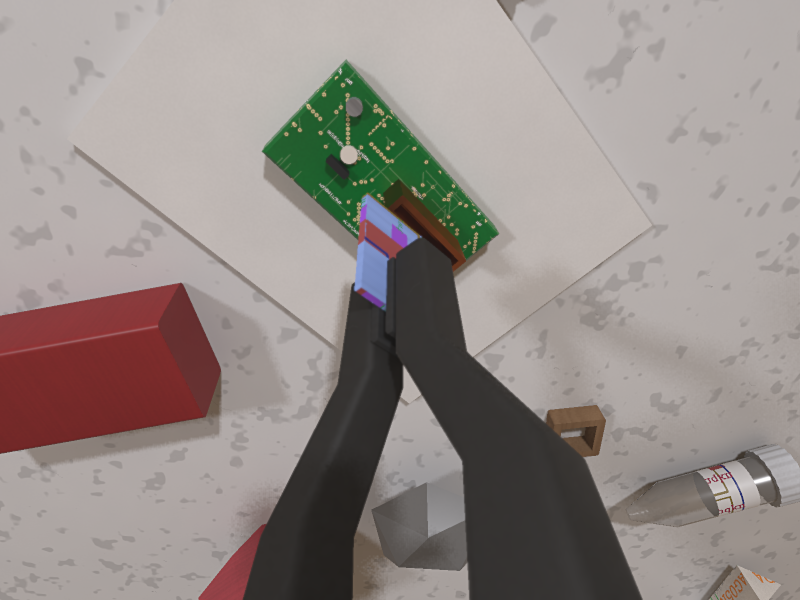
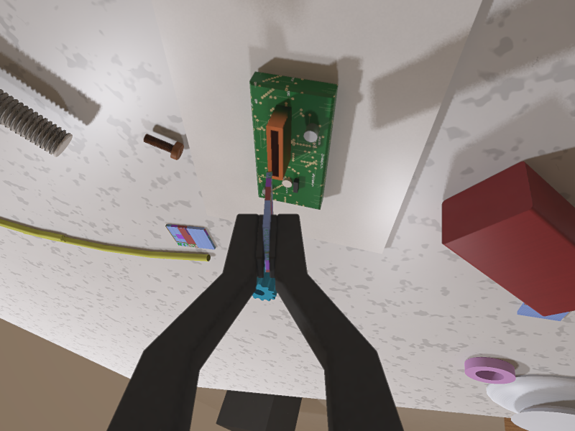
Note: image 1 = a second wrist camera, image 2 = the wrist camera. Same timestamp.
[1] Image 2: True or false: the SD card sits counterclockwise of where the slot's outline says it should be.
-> True.
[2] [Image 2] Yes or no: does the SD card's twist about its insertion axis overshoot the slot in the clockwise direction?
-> No
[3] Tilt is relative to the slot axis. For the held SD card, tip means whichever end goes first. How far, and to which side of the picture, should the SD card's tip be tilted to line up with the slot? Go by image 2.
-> 11° to the right
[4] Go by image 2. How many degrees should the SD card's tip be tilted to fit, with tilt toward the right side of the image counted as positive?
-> 11°
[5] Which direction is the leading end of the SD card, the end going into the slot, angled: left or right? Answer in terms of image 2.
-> left
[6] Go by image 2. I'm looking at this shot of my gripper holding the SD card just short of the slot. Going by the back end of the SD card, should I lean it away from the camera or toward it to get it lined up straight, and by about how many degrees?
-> Away from the camera, 13°
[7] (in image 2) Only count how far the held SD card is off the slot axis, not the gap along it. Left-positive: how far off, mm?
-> -4.2 mm
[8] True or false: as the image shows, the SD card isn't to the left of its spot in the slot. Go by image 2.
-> True
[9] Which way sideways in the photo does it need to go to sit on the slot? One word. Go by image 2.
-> left
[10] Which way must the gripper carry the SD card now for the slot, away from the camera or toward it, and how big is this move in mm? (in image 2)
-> Toward the camera, 12.3 mm.
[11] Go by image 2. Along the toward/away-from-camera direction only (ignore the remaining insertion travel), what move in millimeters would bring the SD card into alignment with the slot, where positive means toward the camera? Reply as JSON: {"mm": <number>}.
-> {"mm": 12.3}
